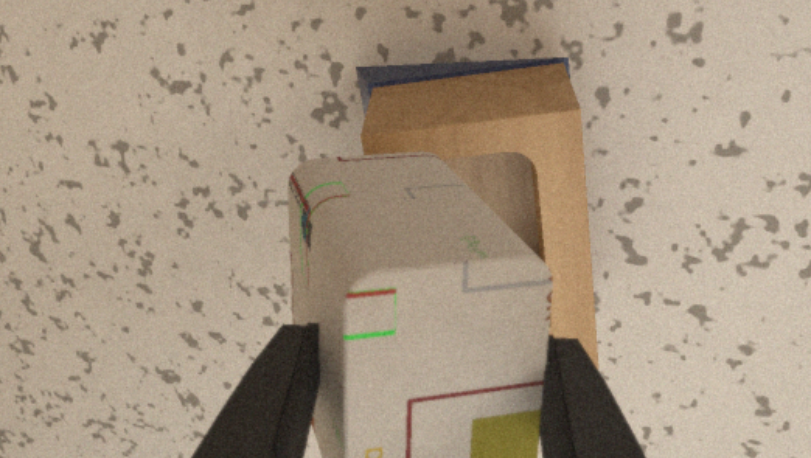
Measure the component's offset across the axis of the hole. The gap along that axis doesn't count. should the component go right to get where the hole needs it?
yes

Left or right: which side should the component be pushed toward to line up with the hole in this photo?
right

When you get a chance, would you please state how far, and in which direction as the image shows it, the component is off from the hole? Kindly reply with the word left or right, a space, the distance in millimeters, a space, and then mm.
left 26.6 mm

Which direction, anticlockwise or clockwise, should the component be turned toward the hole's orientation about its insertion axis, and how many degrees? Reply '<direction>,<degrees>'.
anticlockwise,10

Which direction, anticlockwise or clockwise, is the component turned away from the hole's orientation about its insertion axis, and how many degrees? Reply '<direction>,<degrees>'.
clockwise,10

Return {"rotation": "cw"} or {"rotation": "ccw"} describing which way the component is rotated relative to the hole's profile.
{"rotation": "cw"}

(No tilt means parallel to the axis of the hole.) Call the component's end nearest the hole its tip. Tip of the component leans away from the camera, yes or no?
Yes

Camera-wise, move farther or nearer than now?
Farther

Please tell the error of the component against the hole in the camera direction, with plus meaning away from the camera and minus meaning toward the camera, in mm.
-12.7 mm

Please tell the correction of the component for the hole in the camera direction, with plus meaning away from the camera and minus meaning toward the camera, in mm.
+12.7 mm

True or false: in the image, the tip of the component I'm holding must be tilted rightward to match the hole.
True

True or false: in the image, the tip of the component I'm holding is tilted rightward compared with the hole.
False

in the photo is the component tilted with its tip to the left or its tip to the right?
left
